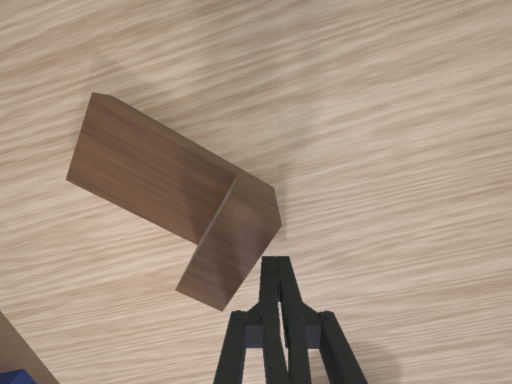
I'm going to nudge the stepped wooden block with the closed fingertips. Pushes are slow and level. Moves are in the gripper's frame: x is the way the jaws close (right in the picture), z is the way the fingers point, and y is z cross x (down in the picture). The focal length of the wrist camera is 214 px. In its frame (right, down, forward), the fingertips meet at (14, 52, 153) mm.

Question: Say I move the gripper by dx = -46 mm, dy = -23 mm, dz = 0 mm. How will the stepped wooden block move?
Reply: It slides, and turns clockwise by about 25° (seen from above).
